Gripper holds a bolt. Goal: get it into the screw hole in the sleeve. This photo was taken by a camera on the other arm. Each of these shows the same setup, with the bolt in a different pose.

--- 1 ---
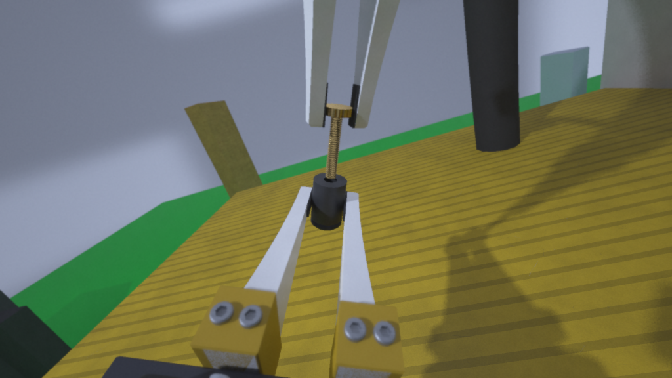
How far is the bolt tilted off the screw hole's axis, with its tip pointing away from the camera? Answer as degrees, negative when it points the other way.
0.2

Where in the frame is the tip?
x=330, y=176

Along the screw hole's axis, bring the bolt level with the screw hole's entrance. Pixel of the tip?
x=330, y=179

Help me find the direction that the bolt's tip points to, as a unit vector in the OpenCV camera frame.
[-0.10, 0.88, 0.46]

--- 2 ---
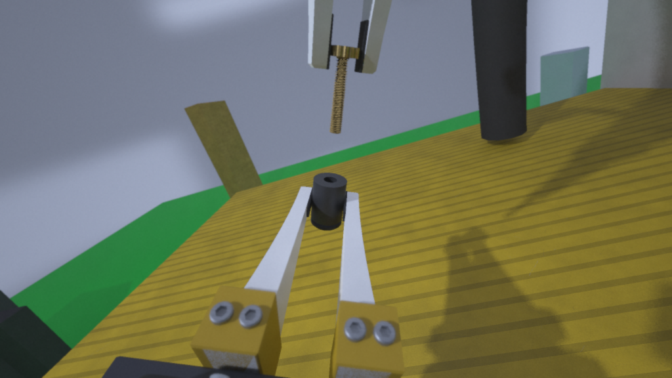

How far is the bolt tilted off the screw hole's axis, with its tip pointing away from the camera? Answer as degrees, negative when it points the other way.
0.0

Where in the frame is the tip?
x=335, y=132

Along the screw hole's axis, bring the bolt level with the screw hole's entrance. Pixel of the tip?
x=330, y=179

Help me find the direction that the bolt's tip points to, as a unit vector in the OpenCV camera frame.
[-0.10, 0.88, 0.46]

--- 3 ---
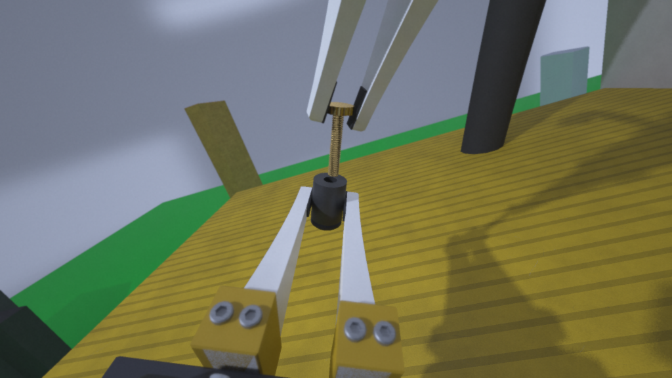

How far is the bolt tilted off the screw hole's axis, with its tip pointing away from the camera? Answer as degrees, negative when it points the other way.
0.4

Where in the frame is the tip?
x=333, y=174

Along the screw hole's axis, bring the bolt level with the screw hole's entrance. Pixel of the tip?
x=332, y=178

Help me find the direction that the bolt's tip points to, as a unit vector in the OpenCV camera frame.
[-0.08, 0.88, 0.47]

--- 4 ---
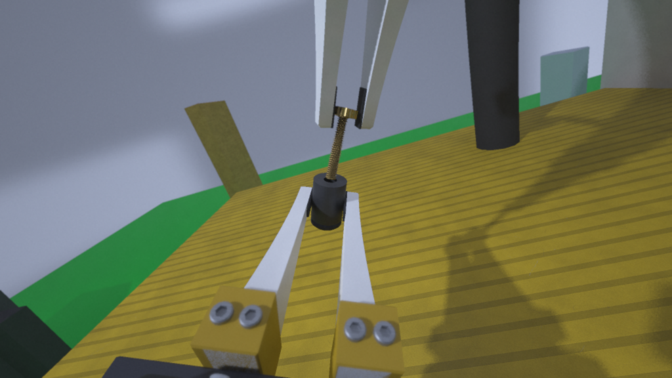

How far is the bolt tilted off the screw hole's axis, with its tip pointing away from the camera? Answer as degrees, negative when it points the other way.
-13.4

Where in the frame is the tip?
x=330, y=178

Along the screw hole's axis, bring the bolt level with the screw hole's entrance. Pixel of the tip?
x=330, y=179

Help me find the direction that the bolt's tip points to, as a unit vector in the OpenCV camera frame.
[-0.20, 0.95, 0.24]

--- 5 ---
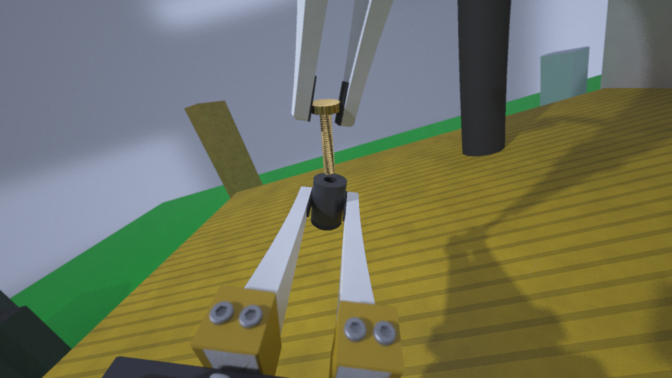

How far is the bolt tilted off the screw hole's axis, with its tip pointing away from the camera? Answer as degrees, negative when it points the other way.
5.2

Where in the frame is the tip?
x=329, y=172

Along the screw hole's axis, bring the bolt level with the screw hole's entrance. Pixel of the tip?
x=328, y=178

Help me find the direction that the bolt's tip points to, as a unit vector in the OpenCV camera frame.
[0.05, 0.84, 0.54]

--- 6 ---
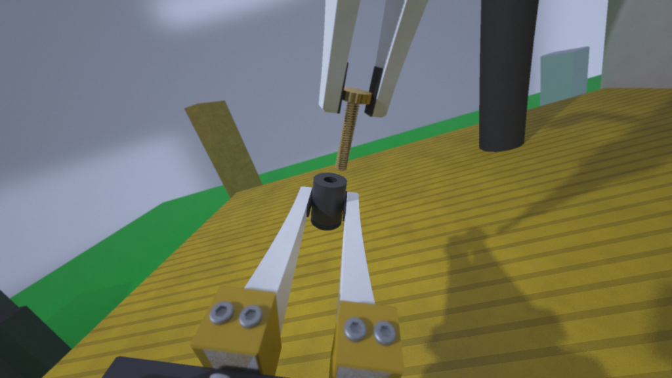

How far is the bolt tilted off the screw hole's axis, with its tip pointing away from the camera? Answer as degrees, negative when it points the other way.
2.4

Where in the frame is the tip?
x=340, y=168

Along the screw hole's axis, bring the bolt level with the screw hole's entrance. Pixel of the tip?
x=338, y=187

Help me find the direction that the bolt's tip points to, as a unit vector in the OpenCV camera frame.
[-0.16, 0.85, 0.50]

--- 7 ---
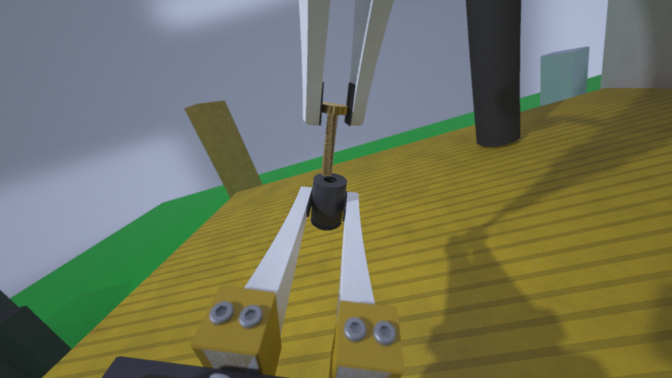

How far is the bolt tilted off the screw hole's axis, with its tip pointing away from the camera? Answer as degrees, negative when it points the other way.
-3.5

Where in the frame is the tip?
x=326, y=174

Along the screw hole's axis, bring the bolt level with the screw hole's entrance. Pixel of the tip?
x=326, y=177

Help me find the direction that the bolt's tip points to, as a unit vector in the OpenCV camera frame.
[-0.12, 0.91, 0.41]

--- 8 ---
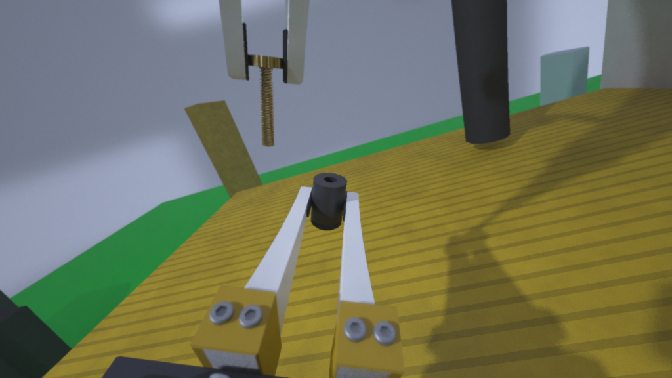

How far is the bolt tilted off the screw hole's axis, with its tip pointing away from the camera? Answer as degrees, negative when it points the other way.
-2.8

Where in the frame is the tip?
x=268, y=145

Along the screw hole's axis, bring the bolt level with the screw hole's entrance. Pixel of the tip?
x=269, y=181

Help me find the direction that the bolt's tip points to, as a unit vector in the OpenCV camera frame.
[-0.09, 0.90, 0.42]
